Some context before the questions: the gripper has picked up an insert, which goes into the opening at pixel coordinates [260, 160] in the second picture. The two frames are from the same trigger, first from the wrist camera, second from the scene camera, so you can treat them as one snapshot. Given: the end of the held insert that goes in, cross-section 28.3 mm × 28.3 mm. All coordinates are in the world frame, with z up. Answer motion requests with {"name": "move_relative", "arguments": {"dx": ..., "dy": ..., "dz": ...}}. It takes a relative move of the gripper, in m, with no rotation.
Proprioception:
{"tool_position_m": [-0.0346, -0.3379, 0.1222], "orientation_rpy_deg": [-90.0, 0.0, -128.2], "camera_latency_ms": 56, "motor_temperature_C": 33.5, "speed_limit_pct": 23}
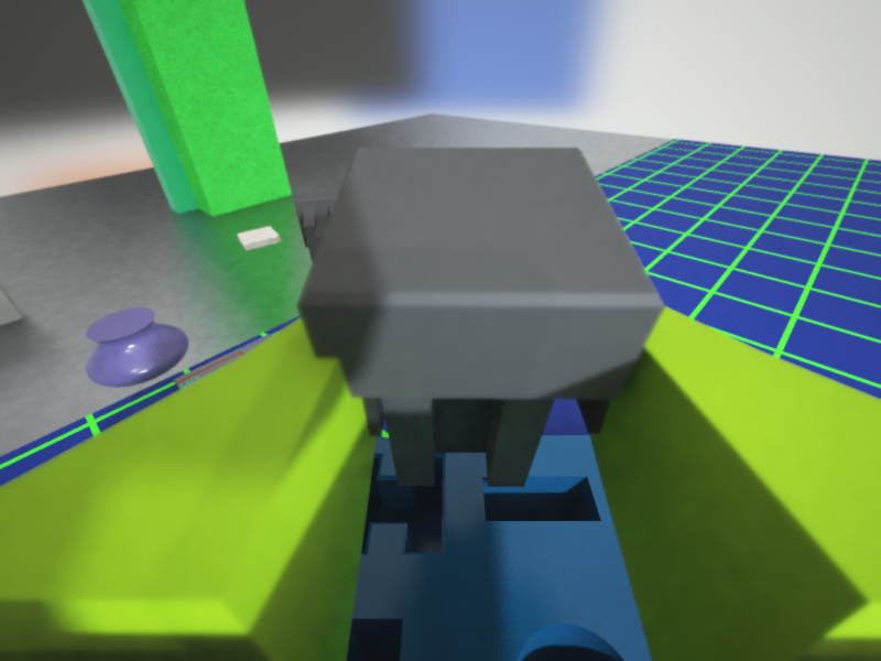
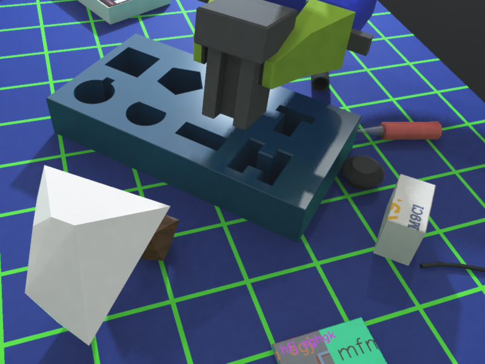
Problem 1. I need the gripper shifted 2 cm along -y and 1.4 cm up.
{"name": "move_relative", "arguments": {"dx": 0.0000, "dy": -0.0200, "dz": 0.0140}}
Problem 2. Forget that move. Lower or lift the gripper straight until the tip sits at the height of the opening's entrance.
{"name": "move_relative", "arguments": {"dx": 0.0000, "dy": 0.0000, "dz": -0.0281}}
